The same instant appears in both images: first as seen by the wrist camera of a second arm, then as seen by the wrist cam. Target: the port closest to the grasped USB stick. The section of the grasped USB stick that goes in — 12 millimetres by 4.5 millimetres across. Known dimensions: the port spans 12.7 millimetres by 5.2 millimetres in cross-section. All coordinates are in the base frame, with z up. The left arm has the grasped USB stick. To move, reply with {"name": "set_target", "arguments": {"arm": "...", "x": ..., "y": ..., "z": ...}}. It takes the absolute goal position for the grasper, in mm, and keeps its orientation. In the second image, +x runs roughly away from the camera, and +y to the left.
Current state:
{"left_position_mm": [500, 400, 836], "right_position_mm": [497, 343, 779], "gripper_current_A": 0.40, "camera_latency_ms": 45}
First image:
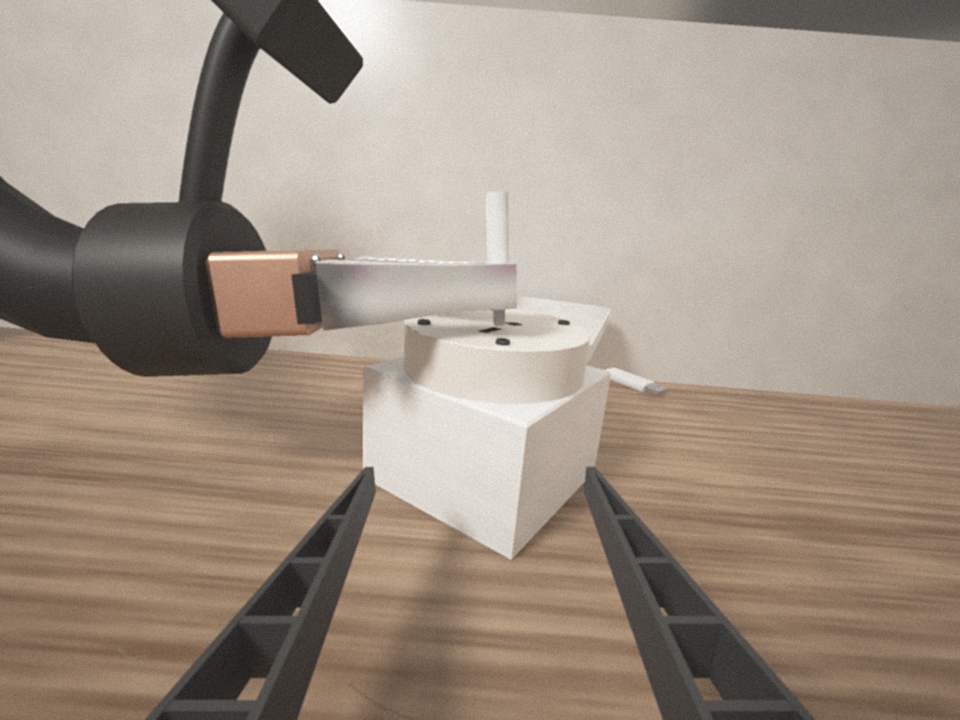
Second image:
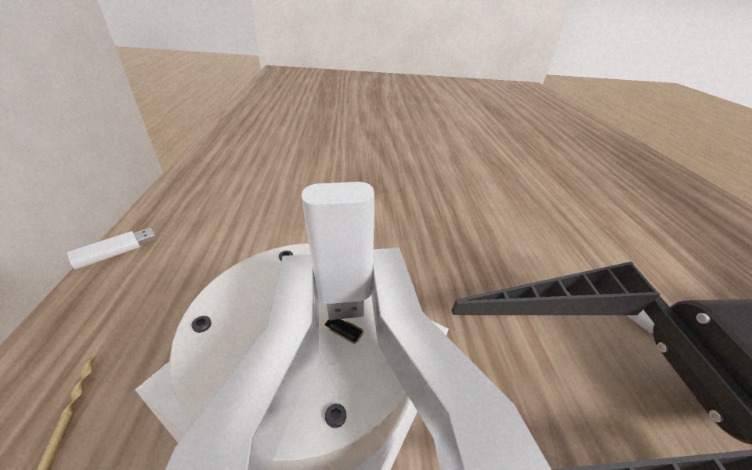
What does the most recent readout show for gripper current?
0.40 A
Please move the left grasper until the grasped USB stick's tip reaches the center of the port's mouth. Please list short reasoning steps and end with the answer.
Now at [500, 400, 836]
Move by [-4, 1, -4]
x: 500 - 4 = 496
y: 400 + 1 = 401
z: 836 - 4 = 832
=> {"name": "set_target", "arguments": {"arm": "left", "x": 496, "y": 401, "z": 832}}
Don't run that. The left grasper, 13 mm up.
{"name": "set_target", "arguments": {"arm": "left", "x": 500, "y": 400, "z": 849}}
